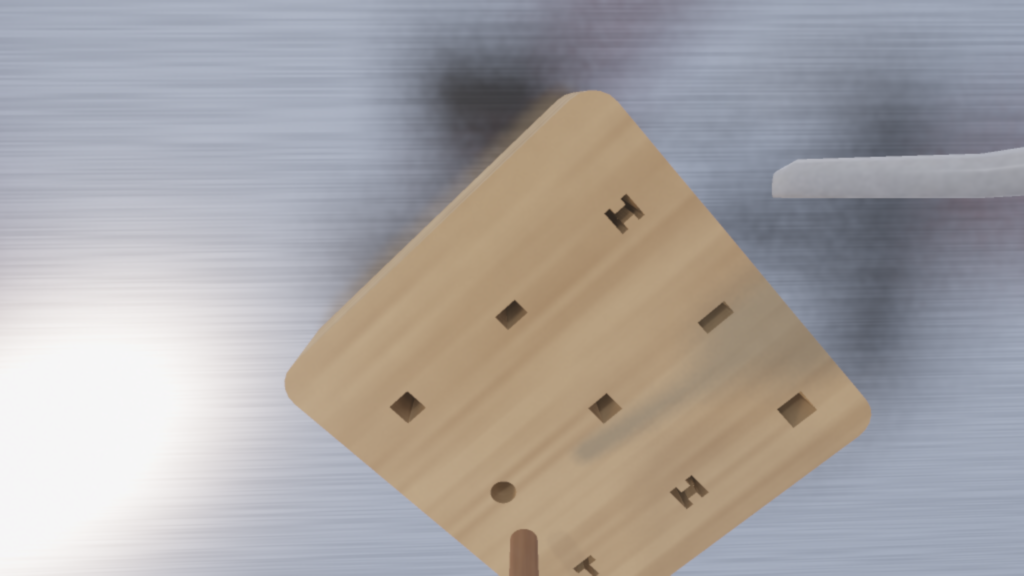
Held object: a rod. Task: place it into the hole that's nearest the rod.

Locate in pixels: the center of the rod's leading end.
[523, 540]

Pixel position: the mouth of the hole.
[503, 492]

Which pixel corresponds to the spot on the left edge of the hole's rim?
[490, 493]

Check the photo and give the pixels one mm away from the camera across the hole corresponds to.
5.0

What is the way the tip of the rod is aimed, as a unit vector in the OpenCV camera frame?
[0.02, -0.30, 0.95]

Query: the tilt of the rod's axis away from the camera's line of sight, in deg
40.4°

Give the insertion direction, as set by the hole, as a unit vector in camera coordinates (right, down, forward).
[-0.04, -0.30, 0.95]

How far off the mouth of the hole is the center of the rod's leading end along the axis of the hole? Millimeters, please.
12.1 mm

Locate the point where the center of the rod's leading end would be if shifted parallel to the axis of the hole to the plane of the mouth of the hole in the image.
[519, 490]

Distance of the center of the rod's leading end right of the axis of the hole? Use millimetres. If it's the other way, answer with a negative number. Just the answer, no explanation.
2.8

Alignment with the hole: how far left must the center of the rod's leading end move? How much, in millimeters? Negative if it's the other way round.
2.8
